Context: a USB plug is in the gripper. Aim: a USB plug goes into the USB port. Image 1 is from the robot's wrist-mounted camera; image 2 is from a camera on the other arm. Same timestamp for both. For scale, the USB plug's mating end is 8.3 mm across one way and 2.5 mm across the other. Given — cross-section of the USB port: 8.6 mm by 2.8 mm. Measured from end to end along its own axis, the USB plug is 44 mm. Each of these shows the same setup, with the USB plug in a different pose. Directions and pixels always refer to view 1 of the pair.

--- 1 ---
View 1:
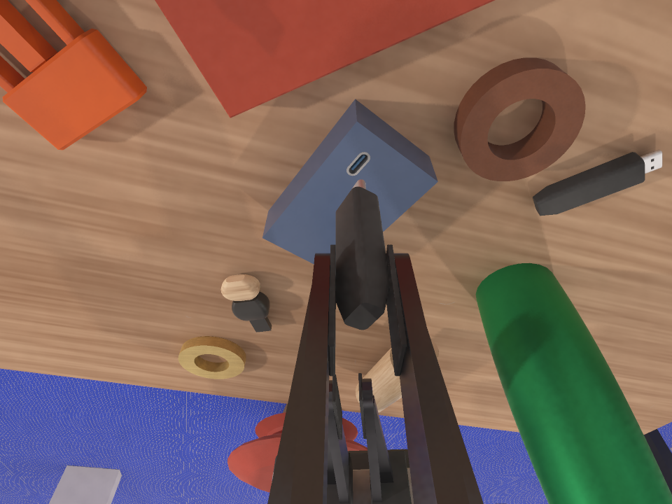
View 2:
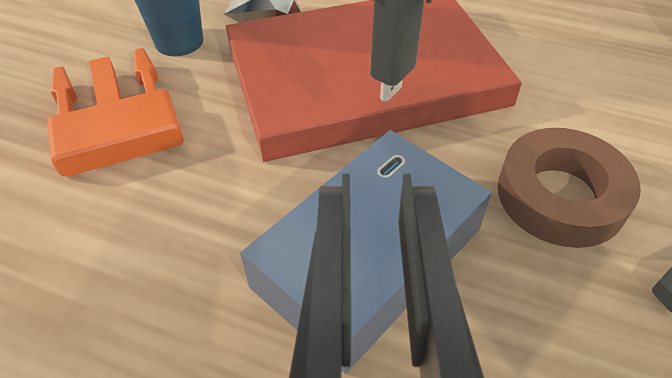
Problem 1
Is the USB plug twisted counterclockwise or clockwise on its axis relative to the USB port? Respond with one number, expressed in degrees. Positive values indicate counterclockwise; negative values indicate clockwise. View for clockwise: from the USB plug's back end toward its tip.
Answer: 7

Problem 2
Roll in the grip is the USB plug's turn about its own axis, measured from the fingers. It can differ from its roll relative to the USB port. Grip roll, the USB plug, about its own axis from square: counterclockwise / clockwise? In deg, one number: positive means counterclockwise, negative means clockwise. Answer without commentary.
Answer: -30

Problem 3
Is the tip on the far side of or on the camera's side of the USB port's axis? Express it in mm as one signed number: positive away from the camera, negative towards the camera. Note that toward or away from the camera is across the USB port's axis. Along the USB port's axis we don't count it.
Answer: -5.2
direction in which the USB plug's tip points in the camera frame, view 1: [-0.01, -0.68, 0.73]

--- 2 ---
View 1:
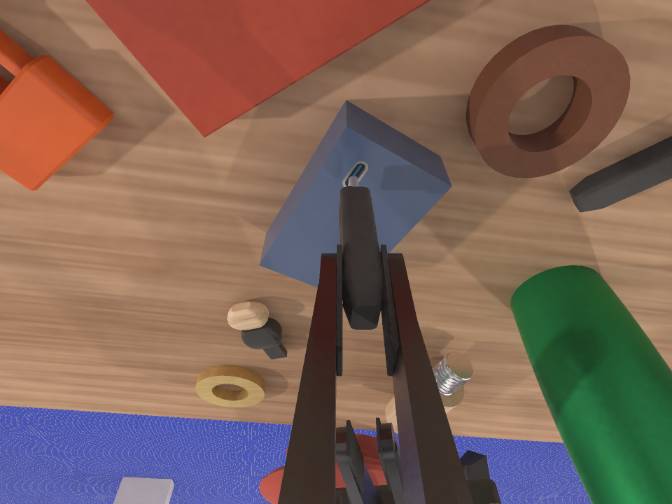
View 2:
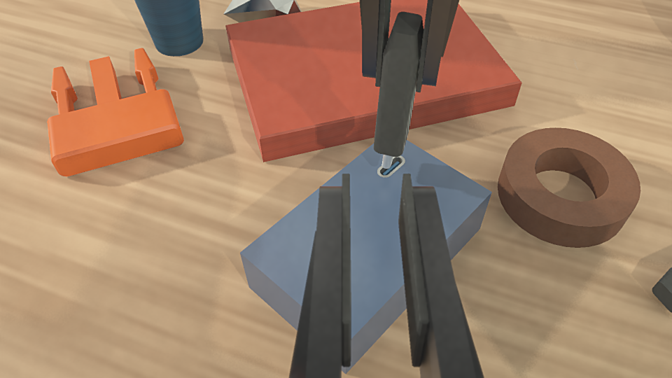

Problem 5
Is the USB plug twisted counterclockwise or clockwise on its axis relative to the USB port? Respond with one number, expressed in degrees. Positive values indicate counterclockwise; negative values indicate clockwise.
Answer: 27

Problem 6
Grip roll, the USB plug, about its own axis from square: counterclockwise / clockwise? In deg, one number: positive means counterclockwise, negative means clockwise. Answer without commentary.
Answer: -3

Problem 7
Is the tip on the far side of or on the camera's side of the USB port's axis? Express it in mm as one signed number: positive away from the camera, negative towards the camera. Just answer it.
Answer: 1.2
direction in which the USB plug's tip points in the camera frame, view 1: [-0.03, -0.70, 0.71]
